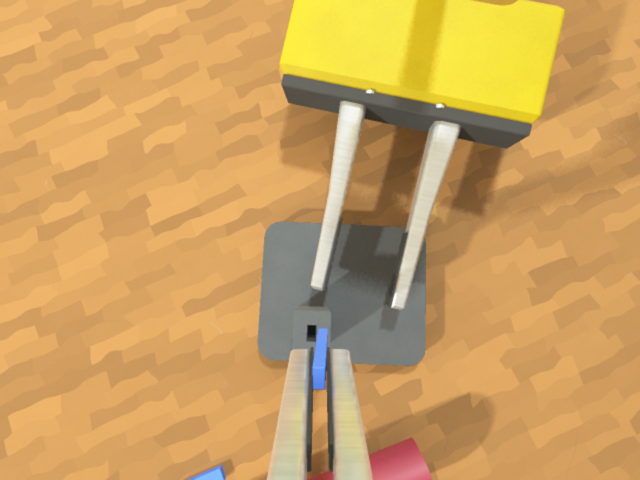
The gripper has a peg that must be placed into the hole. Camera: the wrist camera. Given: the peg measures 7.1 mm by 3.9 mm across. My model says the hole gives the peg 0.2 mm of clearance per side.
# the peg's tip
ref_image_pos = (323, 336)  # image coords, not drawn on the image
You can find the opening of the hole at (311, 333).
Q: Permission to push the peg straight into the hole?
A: No. Tilt the peg's back end 3 degrees right and 8 degrees up in the image, pivoting on its tip. Twist it 3 degrees clockwise, as seen from its back end. Shift the peg 5 mm left. Then slide it straight in.
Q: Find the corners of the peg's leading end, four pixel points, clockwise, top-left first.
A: (318, 328), (327, 328), (327, 344), (318, 344)
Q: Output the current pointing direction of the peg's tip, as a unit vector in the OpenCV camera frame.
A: [0.04, -0.01, 1.00]
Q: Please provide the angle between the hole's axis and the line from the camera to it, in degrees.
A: 8 degrees
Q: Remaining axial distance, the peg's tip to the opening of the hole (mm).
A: Hard to tell from nearly end-on: roughly 0 to 13 mm. A look from the side would settle it.
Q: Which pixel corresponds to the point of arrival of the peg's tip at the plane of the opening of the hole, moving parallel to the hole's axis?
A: (322, 334)
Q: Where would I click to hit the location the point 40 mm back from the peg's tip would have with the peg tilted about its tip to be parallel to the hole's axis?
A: (325, 354)
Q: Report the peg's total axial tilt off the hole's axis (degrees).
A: 8 degrees
